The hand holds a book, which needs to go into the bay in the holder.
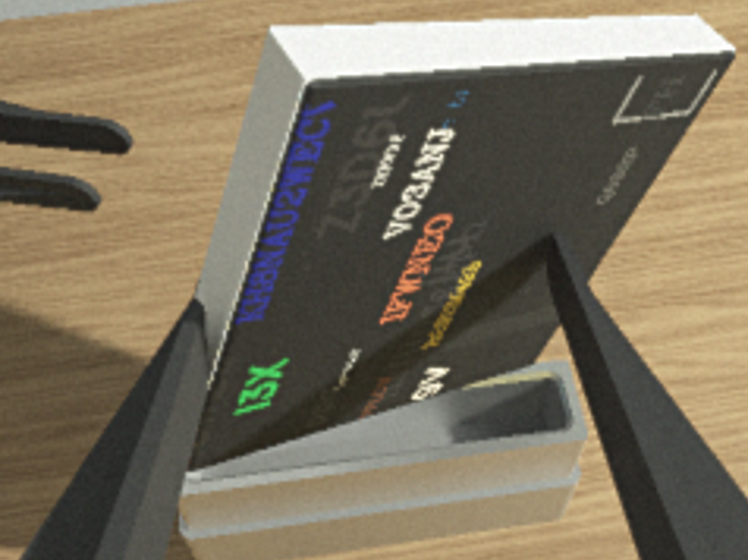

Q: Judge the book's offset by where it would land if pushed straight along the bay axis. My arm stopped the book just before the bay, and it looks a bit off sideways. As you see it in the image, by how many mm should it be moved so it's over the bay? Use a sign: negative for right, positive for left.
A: -1.9 mm
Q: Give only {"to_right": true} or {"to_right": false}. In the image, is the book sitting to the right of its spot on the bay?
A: {"to_right": false}
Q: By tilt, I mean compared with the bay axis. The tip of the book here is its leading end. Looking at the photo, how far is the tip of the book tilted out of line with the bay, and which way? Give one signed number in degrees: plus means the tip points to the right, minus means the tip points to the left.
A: -19°
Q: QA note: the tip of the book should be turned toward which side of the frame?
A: Right
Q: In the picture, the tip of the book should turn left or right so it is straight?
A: right
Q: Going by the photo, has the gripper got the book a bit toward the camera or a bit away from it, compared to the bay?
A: A bit toward the camera, 2.6 mm.
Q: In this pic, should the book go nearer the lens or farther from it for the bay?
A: Farther
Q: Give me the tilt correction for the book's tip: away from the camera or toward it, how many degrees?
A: Away from the camera, 11°
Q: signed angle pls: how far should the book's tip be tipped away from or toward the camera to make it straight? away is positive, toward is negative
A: +11°
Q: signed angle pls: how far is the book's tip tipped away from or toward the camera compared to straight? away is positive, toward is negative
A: -11°
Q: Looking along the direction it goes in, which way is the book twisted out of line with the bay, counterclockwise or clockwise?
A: It's twisted 21° counterclockwise out of line.
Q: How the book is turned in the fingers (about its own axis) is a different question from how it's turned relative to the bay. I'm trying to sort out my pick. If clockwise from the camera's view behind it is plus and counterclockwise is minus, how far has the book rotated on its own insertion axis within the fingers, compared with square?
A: -30°
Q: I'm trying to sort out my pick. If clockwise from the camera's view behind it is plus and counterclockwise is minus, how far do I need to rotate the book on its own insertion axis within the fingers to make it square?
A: 30°
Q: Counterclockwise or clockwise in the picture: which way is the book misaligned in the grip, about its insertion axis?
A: counterclockwise
